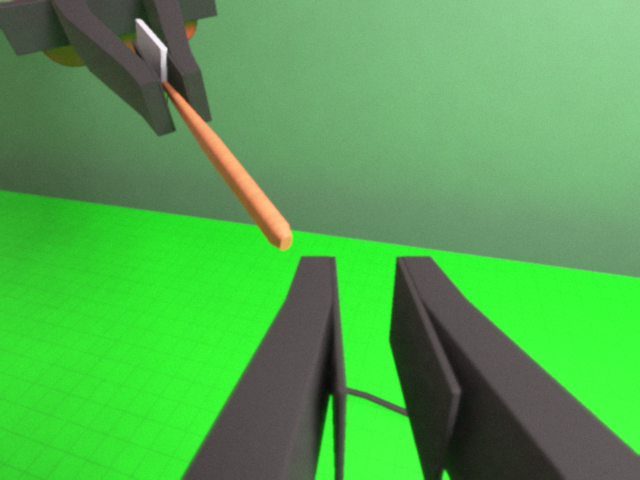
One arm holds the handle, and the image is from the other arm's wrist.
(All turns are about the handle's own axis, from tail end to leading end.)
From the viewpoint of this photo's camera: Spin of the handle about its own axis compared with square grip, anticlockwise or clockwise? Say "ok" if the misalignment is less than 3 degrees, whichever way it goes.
Clockwise

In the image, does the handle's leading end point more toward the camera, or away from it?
Toward

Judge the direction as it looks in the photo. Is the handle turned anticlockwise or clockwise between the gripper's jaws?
Clockwise

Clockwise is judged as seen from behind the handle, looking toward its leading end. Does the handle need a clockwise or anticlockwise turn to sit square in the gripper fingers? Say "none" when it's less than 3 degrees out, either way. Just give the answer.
Clockwise
